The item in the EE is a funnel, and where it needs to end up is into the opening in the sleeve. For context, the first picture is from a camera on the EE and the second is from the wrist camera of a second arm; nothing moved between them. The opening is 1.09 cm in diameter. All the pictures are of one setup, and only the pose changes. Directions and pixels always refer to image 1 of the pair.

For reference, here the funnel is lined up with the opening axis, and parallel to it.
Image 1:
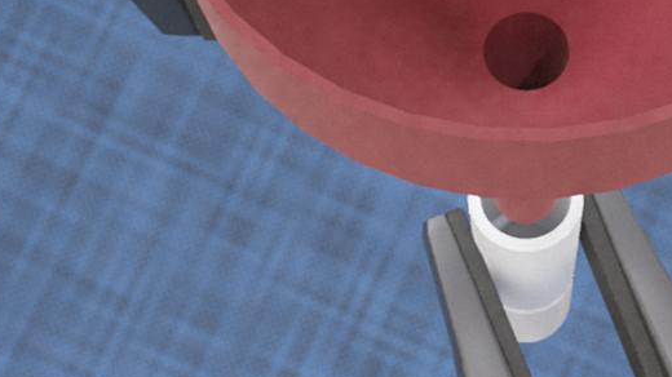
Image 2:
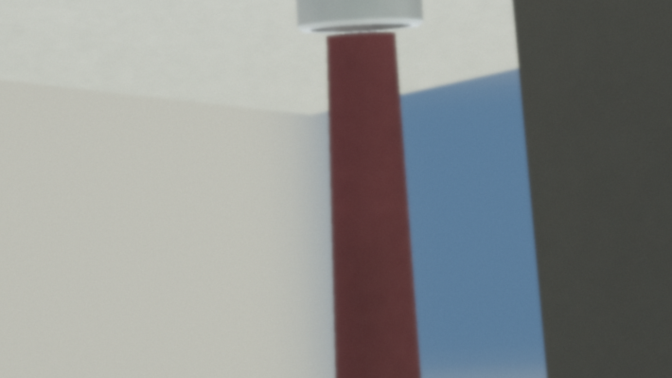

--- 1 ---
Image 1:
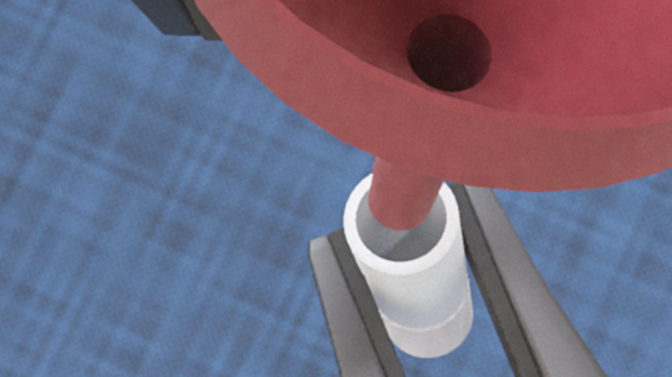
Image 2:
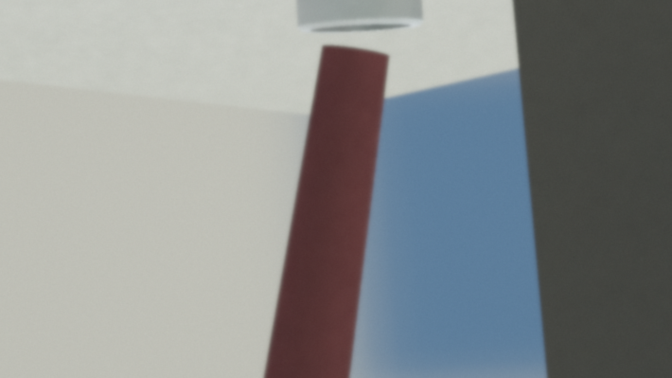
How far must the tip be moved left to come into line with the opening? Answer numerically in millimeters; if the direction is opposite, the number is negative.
0.4
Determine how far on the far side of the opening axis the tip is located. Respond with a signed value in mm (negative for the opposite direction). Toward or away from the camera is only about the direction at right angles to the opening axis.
1.4
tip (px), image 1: [399, 200]
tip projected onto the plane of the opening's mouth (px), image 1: [401, 206]

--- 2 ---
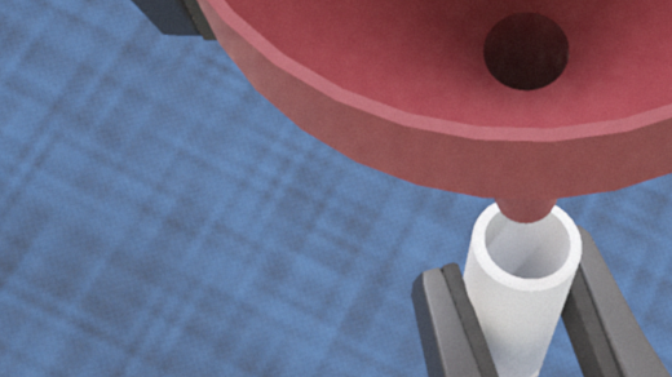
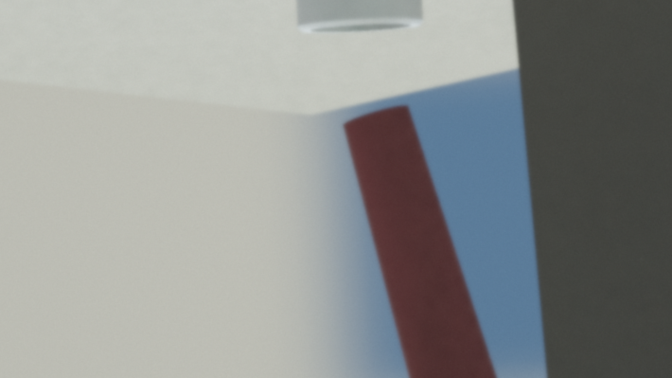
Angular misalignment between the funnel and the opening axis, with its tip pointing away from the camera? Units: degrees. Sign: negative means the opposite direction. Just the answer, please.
15
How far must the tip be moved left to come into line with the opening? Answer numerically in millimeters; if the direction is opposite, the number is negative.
-1.8
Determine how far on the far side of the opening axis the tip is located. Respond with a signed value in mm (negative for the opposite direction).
0.3
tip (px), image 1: [525, 193]
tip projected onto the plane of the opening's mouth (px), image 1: [514, 235]

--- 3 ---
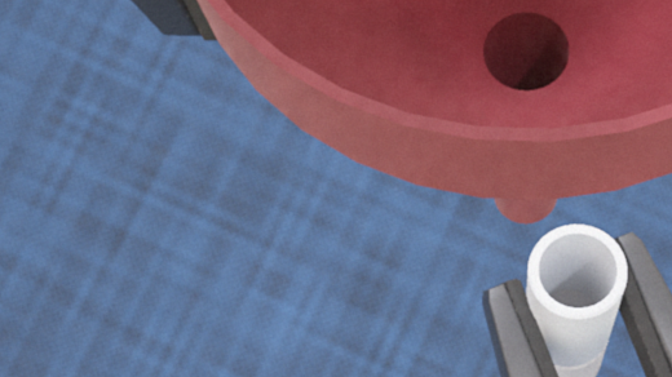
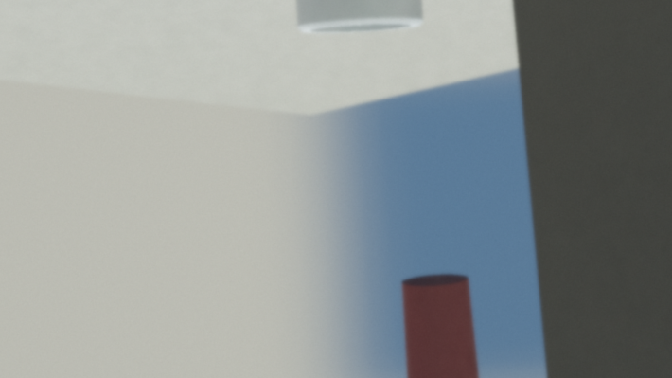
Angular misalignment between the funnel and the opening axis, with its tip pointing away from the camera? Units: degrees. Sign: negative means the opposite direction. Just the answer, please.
2
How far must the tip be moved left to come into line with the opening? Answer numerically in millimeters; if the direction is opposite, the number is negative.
-7.7
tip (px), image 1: [525, 193]
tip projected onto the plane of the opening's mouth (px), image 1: [521, 267]

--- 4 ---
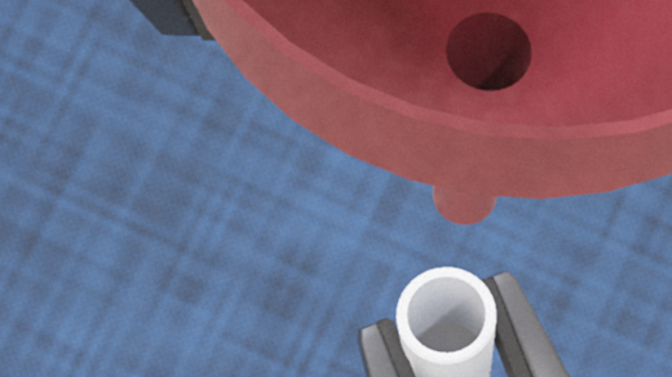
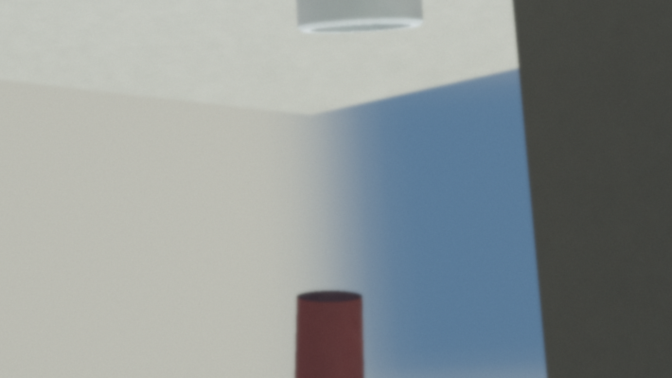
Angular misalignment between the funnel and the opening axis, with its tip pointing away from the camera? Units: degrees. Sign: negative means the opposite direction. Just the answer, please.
0
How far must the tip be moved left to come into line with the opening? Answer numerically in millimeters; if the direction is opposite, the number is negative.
2.6
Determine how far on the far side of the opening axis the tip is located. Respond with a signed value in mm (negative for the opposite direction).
6.8
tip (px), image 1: [464, 194]
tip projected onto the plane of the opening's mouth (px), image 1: [464, 266]

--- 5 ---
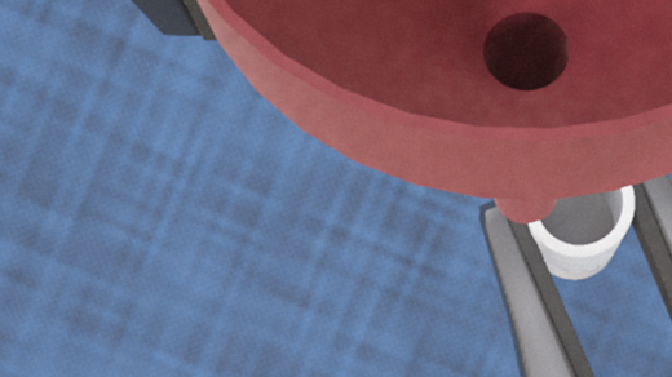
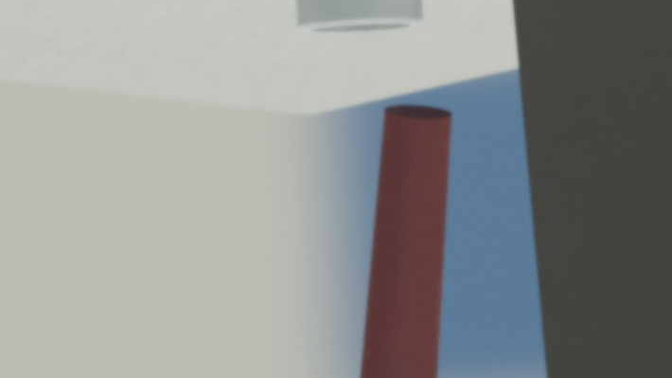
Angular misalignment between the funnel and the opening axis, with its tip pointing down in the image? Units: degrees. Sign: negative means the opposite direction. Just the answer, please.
12
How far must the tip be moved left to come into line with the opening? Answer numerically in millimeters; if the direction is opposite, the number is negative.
-6.5
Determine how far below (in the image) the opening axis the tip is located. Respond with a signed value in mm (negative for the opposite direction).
0.0
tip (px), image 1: [525, 193]
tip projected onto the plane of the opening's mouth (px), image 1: [527, 202]
